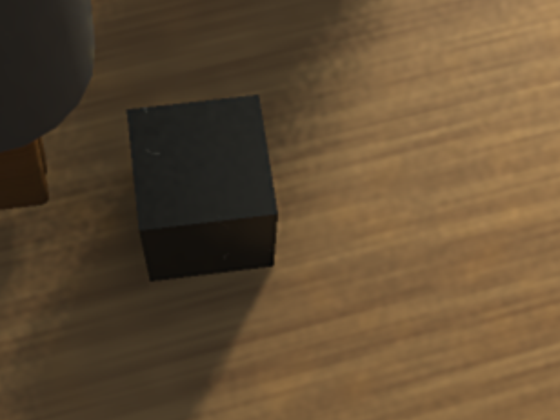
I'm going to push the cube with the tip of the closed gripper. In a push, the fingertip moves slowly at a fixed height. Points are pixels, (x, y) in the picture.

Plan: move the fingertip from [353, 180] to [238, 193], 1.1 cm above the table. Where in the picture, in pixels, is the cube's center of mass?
[202, 190]

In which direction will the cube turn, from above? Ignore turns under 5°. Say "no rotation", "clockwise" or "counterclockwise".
no rotation
